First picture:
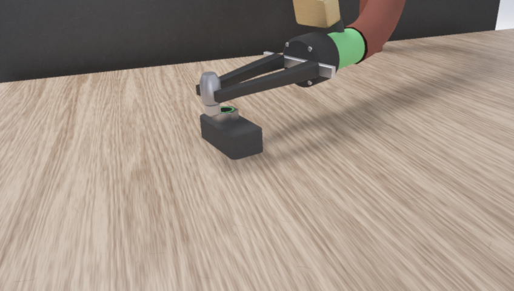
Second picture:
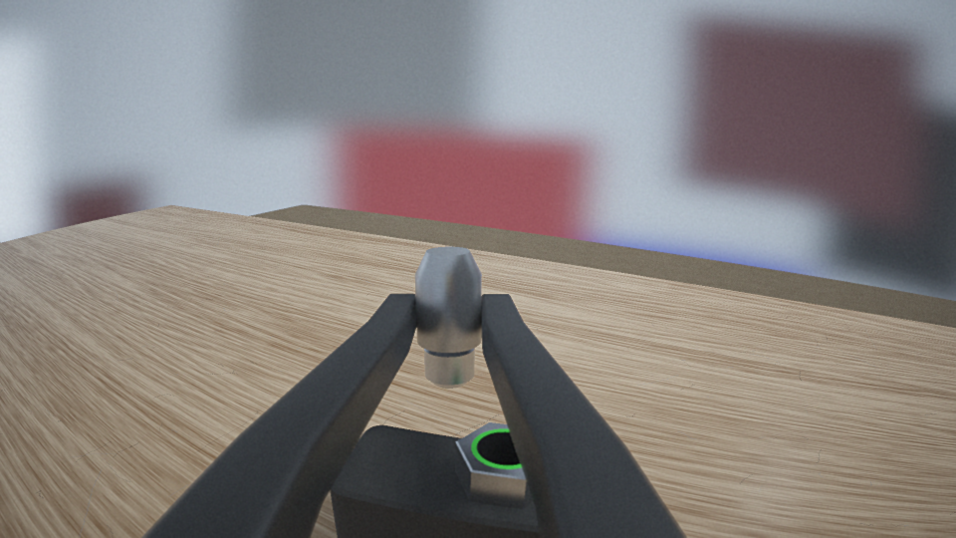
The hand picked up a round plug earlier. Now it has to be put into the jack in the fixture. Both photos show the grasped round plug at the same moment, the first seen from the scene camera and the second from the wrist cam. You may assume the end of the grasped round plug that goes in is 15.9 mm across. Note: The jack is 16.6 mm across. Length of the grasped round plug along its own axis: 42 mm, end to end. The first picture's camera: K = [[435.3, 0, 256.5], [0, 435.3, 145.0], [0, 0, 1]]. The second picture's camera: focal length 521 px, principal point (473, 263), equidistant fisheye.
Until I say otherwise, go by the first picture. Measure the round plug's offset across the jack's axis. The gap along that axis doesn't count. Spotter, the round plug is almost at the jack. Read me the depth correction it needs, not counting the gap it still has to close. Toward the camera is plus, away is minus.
-30 mm
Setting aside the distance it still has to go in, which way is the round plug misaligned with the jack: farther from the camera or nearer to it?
Nearer
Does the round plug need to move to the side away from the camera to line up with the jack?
Yes
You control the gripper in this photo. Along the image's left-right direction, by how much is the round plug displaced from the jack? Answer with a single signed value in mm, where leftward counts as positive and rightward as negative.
+12 mm
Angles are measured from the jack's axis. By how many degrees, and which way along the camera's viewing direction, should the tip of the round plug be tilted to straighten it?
3° toward the camera
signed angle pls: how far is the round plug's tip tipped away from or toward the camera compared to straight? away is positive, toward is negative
+3°
